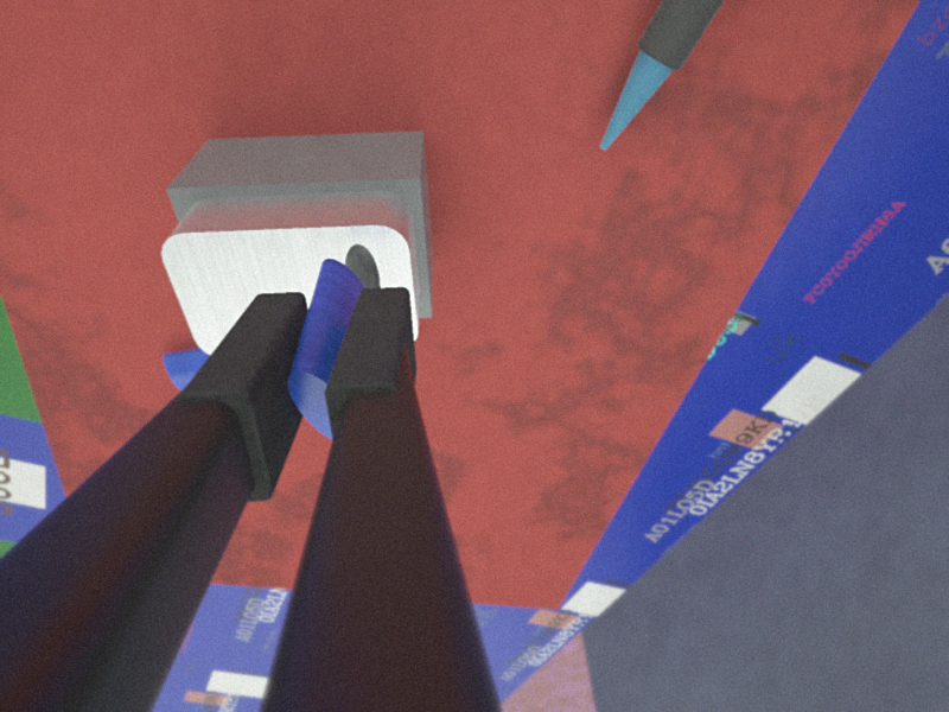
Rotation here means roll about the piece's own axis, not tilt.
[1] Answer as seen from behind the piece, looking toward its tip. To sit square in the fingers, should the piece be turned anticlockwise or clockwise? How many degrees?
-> 21° clockwise
